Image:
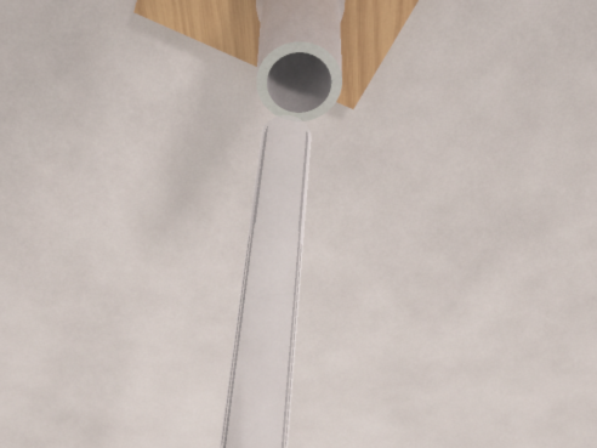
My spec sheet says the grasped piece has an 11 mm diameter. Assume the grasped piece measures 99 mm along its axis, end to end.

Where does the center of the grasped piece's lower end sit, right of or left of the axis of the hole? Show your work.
Tip at (286, 137), hole at (299, 83)
Gap along the axis ≈ 27.6 mm
Pushed straight in, it lands at (288, 68)
Its miss has a component of 11.2 px left
Scale that way ≈ 4.14 px/mm
Offset = 11.2 / 4.14 = 2.7 mm
So: Left

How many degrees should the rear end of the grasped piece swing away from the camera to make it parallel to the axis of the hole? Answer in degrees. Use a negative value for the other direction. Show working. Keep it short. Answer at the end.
Tip at (286, 137)
50 mm back along its center line: (269, 300)
If it were straight, that would be at (281, 300)
The difference has a component of 0.5 px away from the camera
At about 3.89 px/mm, that's 0.5 / 3.89 = 0.1 mm
Its rear end leans asin(0.1 / 50) = 0° that way
So: 0

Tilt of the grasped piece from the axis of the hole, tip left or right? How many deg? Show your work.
Tip at (286, 137)
50 mm back along its center line: (269, 300)
If it were straight, that would be at (281, 300)
The difference has a component of 12.2 px left
At about 5.41 px/mm, that's 12.2 / 5.41 = 2.3 mm
Its rear end leans asin(2.3 / 50) = 3° that way, so its tip points right
So: Right, 3°

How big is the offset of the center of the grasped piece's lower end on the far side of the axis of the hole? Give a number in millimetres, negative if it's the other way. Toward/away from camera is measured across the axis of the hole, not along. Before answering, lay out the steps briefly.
Tip at (286, 137), hole at (299, 83)
Gap along the axis ≈ 27.6 mm
Pushed straight in, it lands at (288, 68)
Its miss has a component of 14.9 px toward the camera
Scale that way ≈ 3.9 px/mm
Offset = 14.9 / 3.9 = 3.8 mm
So: -3.8

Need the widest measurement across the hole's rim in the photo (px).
65 px

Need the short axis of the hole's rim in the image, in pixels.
60 px

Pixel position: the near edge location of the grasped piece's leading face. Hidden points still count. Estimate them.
(286, 115)

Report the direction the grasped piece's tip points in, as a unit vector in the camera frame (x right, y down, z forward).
[0.08, -0.81, 0.58]
